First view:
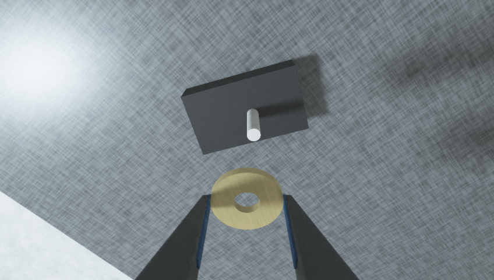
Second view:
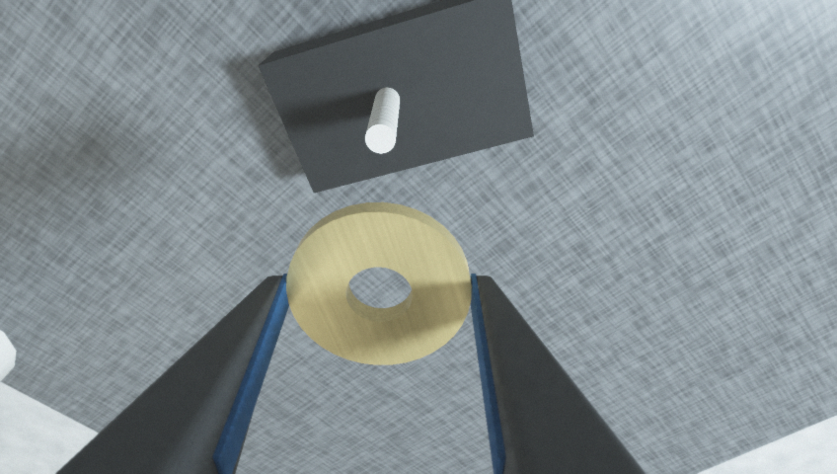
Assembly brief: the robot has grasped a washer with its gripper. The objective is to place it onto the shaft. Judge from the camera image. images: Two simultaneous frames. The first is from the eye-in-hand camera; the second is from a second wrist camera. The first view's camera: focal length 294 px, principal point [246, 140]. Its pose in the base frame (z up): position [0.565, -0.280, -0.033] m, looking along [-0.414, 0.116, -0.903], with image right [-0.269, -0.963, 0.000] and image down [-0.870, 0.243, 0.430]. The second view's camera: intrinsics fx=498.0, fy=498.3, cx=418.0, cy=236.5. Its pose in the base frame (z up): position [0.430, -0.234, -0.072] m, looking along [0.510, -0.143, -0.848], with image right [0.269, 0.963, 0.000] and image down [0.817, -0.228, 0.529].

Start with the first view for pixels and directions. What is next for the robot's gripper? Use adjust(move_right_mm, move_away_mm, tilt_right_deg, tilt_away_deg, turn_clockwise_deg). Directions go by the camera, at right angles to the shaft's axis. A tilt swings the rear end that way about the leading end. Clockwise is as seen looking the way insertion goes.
adjust(4.7, 1.1, 0, -3, 0)
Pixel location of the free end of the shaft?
[253, 135]
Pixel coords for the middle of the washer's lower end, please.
[247, 196]
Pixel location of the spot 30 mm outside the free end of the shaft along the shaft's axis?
[254, 155]
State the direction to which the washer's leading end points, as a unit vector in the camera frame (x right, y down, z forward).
[0.00, -0.48, 0.88]
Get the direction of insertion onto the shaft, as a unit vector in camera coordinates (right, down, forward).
[0.00, -0.43, 0.90]
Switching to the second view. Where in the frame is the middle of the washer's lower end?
[380, 282]
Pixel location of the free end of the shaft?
[380, 139]
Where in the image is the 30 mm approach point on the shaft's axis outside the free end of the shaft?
[373, 180]
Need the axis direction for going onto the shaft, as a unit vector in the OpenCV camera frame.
[0.00, -0.53, 0.85]
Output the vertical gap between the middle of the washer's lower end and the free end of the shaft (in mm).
73.4 mm
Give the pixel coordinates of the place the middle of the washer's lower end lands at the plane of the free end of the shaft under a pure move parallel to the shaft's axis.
[395, 142]
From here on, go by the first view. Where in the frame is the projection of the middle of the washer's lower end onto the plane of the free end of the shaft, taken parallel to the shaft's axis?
[247, 133]
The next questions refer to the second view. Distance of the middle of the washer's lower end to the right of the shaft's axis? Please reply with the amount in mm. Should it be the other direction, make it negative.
4.9
